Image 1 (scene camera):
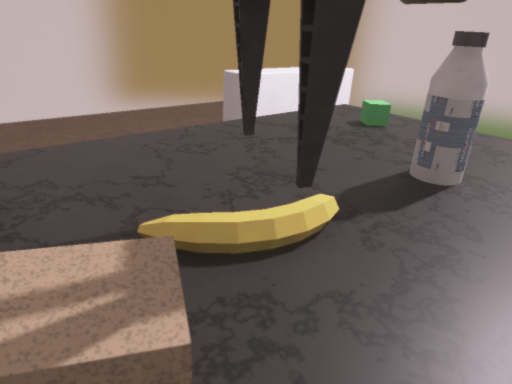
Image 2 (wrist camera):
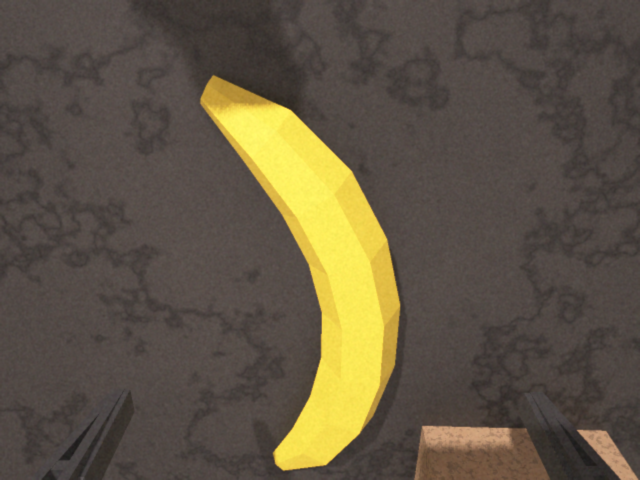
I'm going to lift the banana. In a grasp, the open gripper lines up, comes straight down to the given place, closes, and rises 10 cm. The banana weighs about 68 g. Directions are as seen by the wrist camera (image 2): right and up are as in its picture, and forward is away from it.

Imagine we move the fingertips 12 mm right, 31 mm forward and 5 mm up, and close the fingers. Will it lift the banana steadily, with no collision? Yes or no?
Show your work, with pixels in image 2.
Open fingertips: [203, 354] and [518, 356]
Their height above the table: 33 mm
Way in: clear.
Between the pads: nothing. They close 8 mm short of it.
Answer: No
